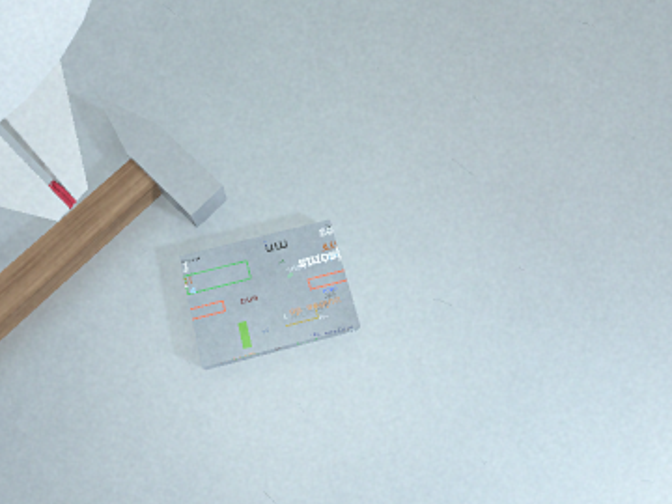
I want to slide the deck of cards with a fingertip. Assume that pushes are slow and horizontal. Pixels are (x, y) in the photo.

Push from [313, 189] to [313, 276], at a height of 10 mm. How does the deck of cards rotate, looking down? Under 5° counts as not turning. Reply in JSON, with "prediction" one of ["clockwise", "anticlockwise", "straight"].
{"prediction": "clockwise"}
